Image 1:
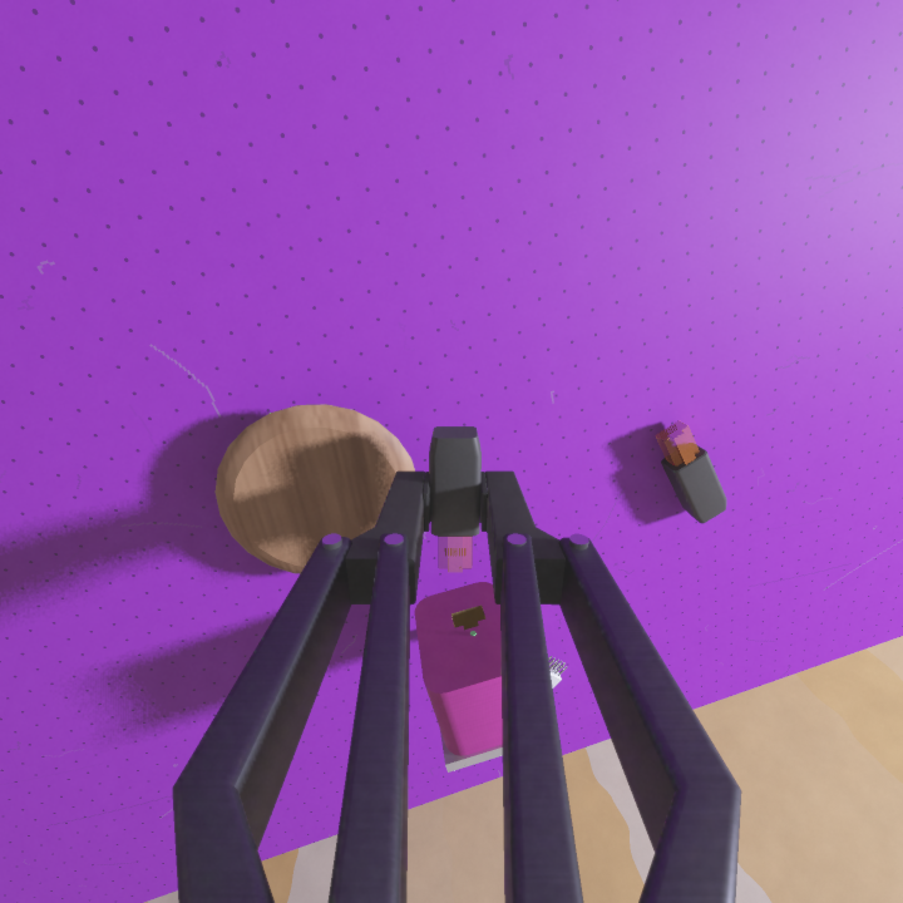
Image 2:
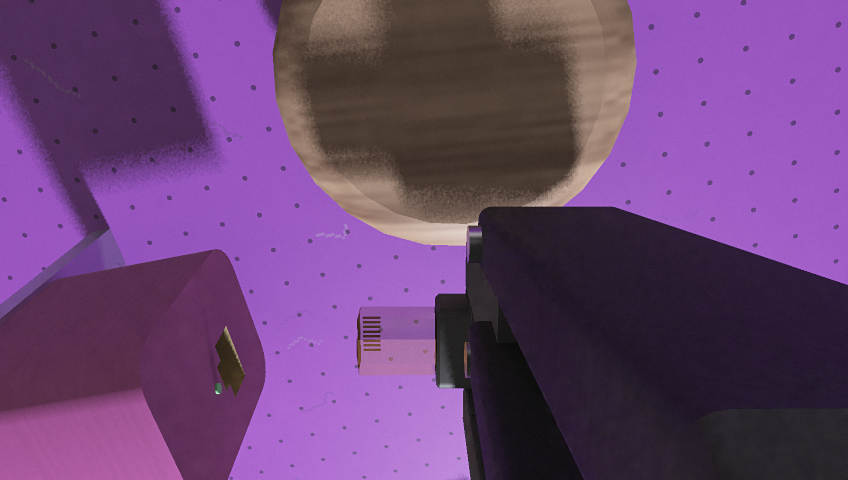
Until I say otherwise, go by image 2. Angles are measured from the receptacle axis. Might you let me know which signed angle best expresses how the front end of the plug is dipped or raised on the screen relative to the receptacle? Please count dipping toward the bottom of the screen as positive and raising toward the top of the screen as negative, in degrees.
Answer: -9.5°
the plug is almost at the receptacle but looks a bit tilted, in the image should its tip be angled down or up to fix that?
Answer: its tip should be angled down.
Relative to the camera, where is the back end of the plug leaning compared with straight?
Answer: Away from the camera
